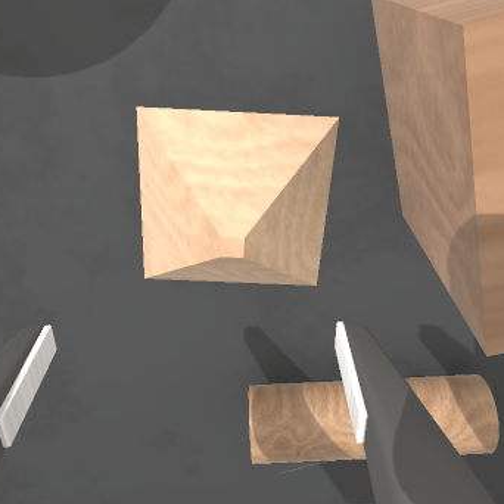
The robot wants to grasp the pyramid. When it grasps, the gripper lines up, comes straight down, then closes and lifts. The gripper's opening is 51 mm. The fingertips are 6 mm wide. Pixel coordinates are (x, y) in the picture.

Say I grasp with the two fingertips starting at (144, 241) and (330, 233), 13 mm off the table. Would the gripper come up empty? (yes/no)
yes
